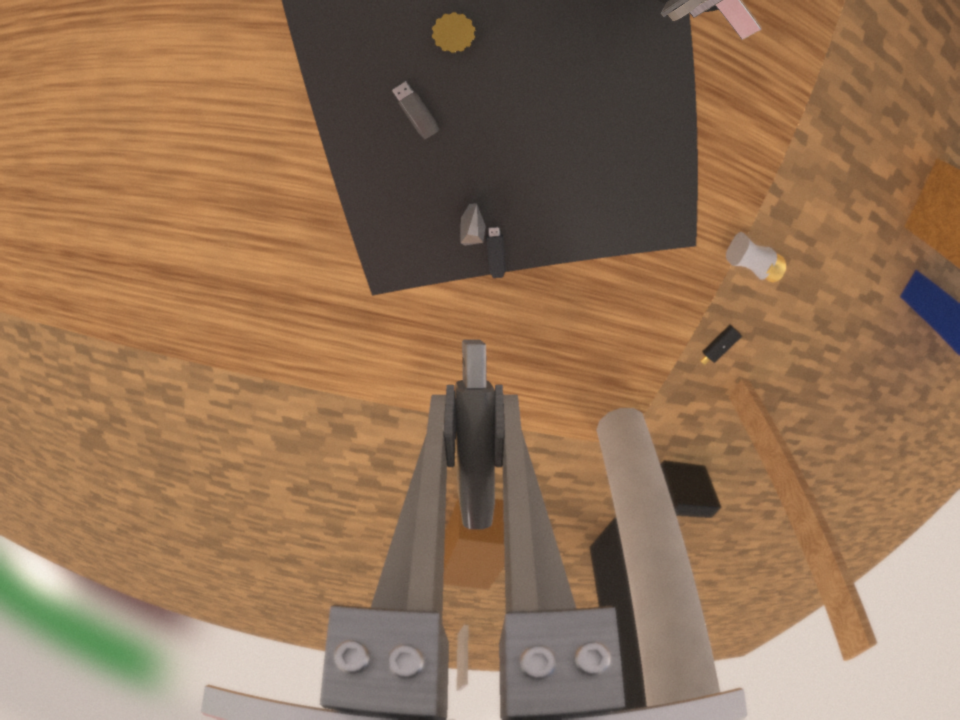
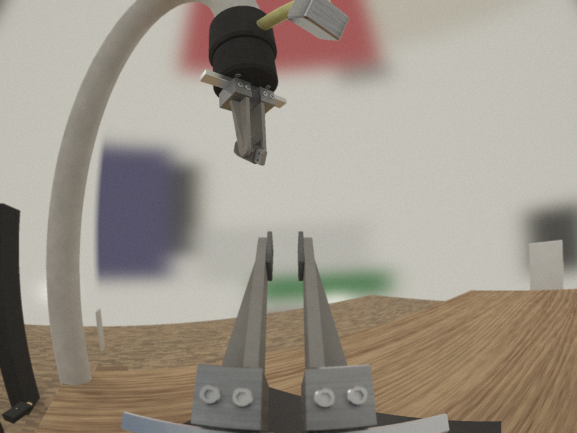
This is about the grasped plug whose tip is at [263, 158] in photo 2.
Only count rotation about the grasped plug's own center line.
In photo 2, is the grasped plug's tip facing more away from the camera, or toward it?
Toward
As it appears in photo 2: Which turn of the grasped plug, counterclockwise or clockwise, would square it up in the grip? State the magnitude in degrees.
Clockwise, 6 degrees
